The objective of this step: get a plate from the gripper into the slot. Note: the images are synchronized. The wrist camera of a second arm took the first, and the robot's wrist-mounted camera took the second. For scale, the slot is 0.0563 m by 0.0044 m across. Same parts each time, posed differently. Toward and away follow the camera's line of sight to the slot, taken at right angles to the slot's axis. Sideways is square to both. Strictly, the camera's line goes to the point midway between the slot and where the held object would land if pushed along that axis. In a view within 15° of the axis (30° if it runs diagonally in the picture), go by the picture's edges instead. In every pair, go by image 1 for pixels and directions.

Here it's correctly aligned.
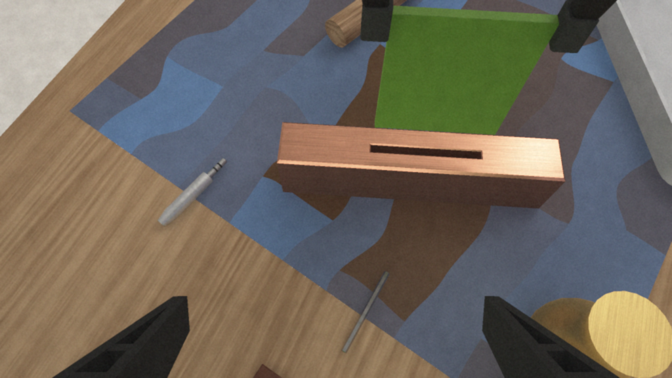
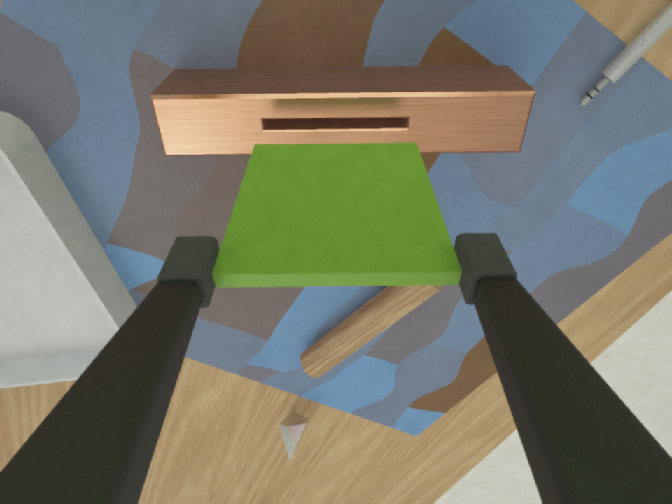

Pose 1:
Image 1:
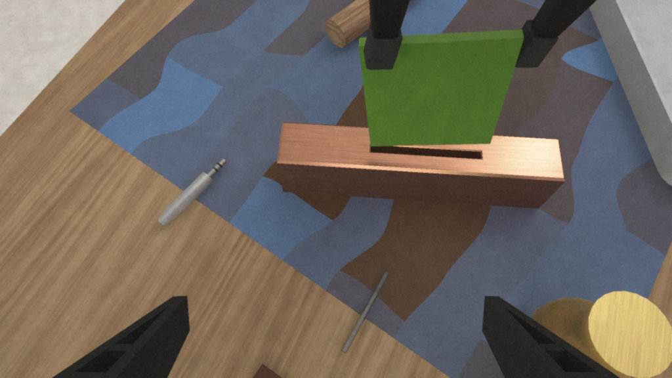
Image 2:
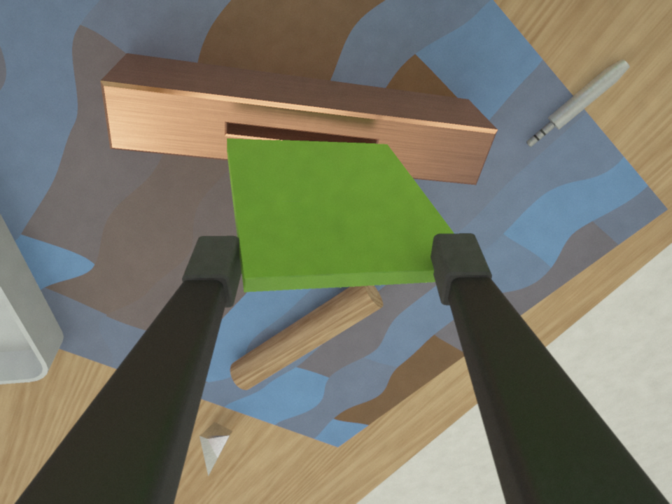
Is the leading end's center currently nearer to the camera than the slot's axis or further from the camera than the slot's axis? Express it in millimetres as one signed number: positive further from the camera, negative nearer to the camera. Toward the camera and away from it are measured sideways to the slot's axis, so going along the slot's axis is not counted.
-3.7
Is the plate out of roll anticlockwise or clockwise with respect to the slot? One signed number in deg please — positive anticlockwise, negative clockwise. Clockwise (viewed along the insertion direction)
+1
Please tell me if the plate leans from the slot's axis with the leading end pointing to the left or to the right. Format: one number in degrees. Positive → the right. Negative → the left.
+7
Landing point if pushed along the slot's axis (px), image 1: x=423, y=157

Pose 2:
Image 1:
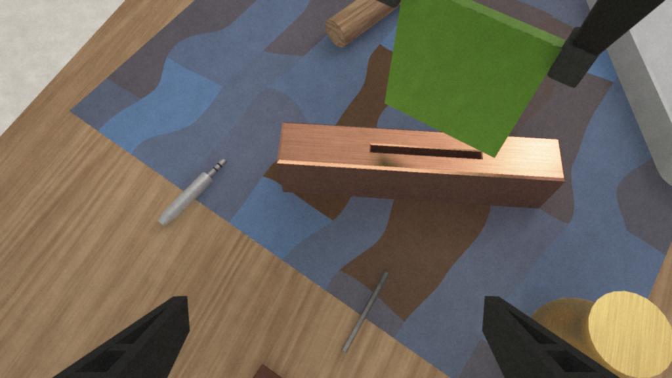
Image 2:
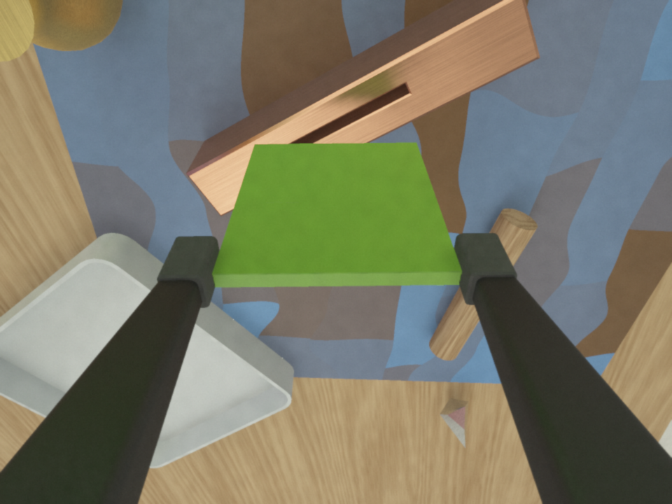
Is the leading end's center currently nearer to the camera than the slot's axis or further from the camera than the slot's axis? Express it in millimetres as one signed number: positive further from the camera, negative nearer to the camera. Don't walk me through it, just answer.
-1.4
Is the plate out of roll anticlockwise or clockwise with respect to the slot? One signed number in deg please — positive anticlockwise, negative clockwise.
-28
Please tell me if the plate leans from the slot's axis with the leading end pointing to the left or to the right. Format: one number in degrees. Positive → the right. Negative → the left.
0
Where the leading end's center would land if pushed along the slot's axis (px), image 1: x=429, y=155

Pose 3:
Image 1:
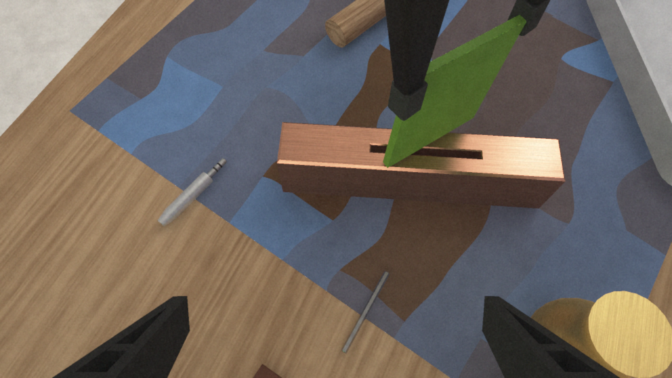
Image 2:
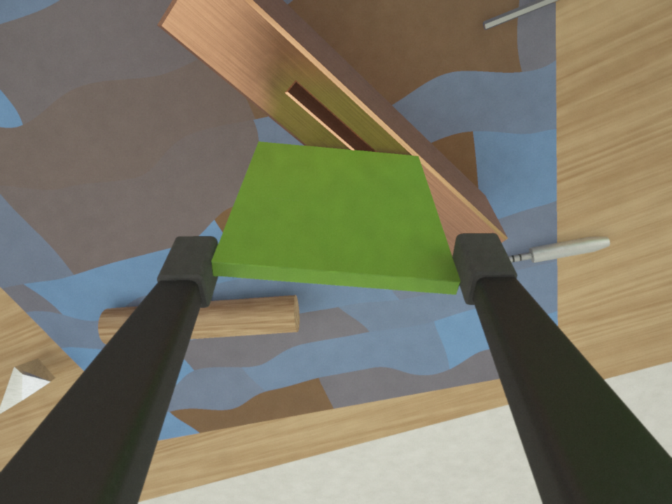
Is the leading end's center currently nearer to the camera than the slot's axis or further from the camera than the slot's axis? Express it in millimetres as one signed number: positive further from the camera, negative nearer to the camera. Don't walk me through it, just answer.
+6.8
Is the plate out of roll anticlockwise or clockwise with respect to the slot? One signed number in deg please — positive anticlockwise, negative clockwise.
+37
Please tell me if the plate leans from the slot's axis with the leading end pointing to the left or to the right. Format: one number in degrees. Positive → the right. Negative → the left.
-2
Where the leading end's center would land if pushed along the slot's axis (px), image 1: x=428, y=140

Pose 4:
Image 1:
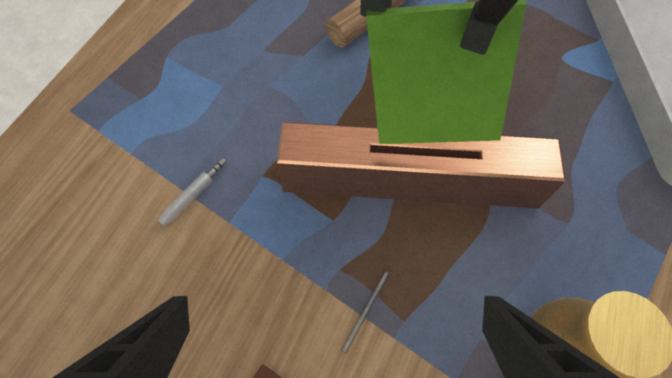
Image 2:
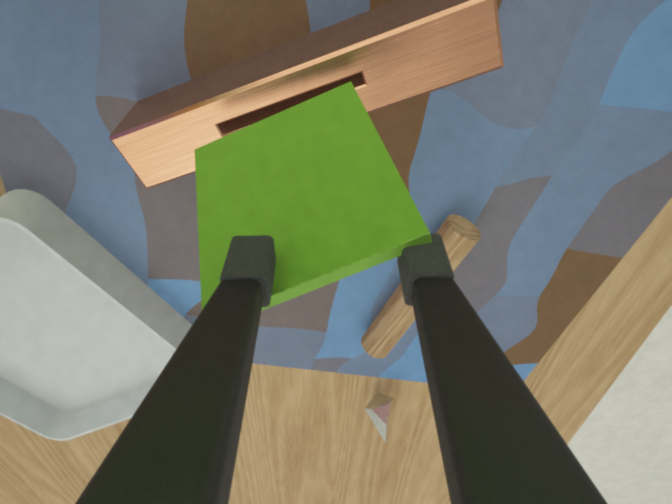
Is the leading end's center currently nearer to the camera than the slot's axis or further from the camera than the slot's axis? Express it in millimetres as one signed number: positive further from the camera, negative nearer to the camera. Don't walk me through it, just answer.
-1.9
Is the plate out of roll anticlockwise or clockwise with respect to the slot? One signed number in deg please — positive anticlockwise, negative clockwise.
0
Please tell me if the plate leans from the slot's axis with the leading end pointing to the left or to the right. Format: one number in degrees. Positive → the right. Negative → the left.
+12
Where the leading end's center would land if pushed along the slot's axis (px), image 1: x=431, y=156
